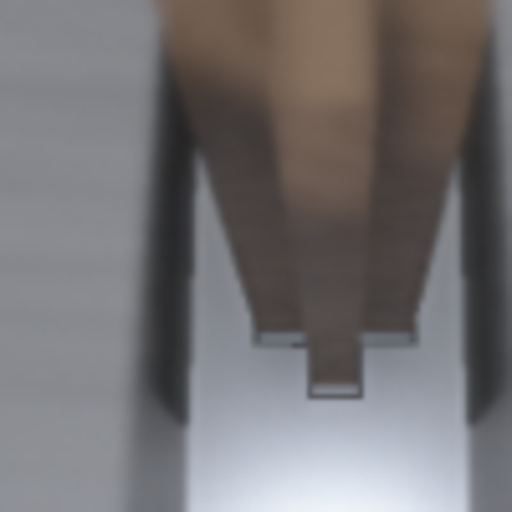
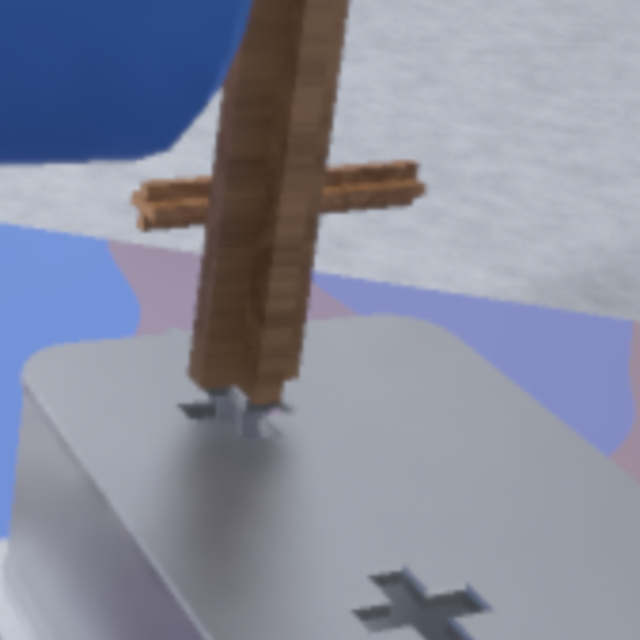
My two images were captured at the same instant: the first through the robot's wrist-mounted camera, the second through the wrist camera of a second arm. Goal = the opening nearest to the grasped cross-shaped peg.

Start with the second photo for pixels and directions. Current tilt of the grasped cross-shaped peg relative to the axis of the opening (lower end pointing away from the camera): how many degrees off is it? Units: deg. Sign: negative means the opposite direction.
0
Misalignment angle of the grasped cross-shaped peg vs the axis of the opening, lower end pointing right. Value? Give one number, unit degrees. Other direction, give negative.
0
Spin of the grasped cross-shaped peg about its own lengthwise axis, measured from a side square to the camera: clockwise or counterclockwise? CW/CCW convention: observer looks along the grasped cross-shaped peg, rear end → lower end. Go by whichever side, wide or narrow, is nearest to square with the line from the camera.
counterclockwise
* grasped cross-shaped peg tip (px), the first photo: (334, 313)
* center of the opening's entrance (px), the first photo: (335, 320)
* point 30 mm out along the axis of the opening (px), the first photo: (335, 259)
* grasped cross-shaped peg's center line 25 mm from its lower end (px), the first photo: (333, 261)
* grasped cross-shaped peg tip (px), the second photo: (243, 377)
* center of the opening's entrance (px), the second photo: (238, 408)
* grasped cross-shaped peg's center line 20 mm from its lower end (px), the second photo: (262, 225)
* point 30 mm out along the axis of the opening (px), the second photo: (269, 180)
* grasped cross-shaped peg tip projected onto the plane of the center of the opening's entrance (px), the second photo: (239, 408)
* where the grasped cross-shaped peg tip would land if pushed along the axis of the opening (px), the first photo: (334, 320)
